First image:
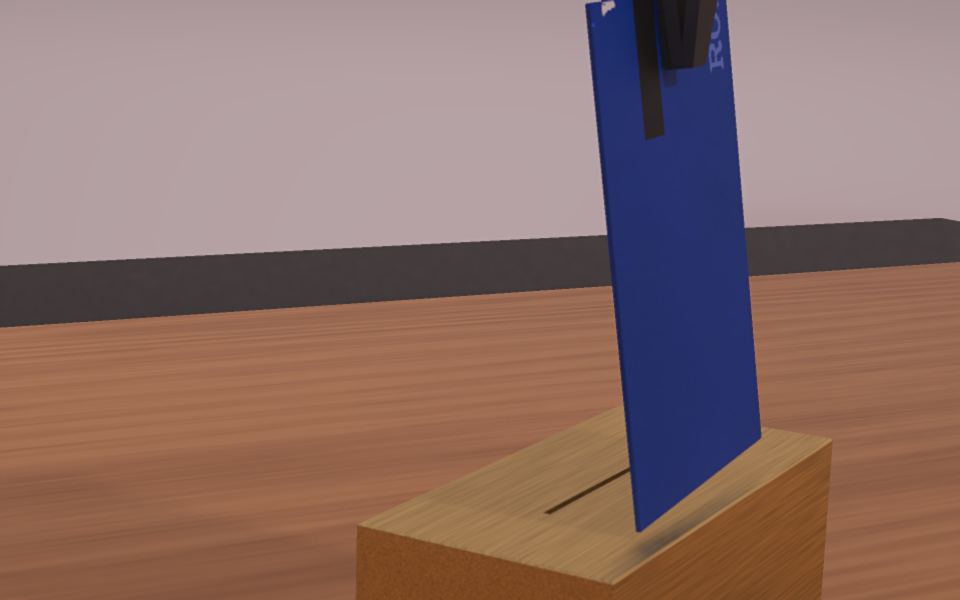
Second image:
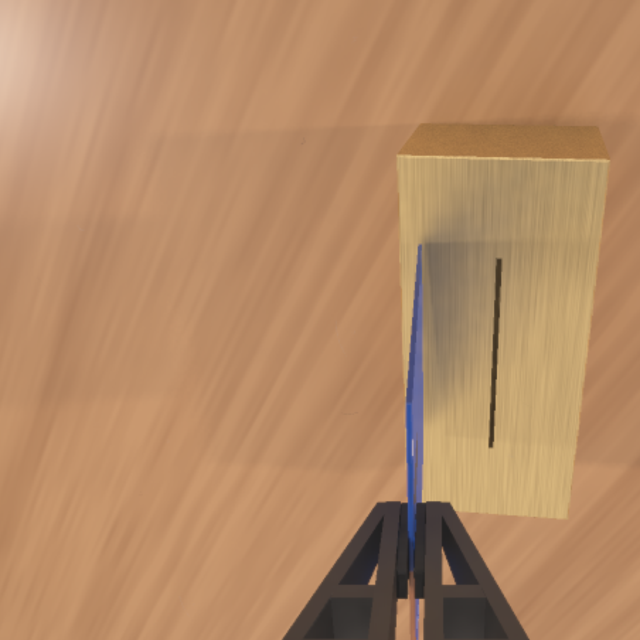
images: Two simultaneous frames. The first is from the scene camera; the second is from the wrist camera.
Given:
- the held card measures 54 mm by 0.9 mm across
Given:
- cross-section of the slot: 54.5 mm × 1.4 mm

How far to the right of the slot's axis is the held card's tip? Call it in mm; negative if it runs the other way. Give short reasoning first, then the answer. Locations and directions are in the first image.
Leading end at [703, 482], slot at [616, 476]
Gap along the axis ≈ 3.2 mm
Pushed straight in, it lands at [702, 499]
Its miss has a component of 87.2 px to the right
Scale that way ≈ 5.53 px/mm
Offset = 87.2 / 5.53 = 15.8 mm
Answer: +15.8

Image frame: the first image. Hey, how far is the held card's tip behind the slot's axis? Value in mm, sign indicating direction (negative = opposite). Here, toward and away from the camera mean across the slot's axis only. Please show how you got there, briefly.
The first image: leading end at [703, 482], slot at [616, 476]
The second image: leading end at [421, 350], slot at [494, 360]
Let g be the gap along the axis, d the offset away from the first image's camera, and s the offset to the right in the first image
s ≈ 15.7 mm
In the first image it looks -0.2 mm out along the axis: 0.96 g + 0.29 d - 0.01 s = -0.2
In the second image it looks -0.6 mm out along the axis: 0.45 g + 0.79 d + 0.41 s = -0.6
Solving: g = 3.2 mm, d = -10.7 mm
Answer: -10.7

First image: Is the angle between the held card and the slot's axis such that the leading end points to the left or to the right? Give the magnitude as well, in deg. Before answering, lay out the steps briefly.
Leading end at [703, 482]
50 mm back along its center line: [679, 204]
If it were straight, that would be at [720, 202]
The difference has a component of 40.8 px to the left
At about 5.86 px/mm, that's 40.8 / 5.86 = 7.0 mm
Its rear end leans asin(7.0 / 50) = 8° that way, so its leading end points to the right
Answer: 8 deg right

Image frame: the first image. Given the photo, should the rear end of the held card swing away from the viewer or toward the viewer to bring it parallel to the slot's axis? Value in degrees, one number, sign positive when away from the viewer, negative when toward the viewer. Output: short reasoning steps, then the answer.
If it were straight, the held card would be seen about 73° from end-on
It's seen about 72° from end-on
Its rear end leans 73 - 72 = 1° toward the viewer, so its leading end points away from the viewer
Answer: +1
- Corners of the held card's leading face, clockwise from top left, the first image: [639, 530], [754, 440], [759, 440], [644, 530]
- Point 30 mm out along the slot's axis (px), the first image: [624, 317]
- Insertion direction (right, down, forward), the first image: [-0.03, 0.98, 0.19]
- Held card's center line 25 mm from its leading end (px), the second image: [419, 392]
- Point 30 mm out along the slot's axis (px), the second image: [487, 420]
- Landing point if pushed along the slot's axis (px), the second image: [422, 344]
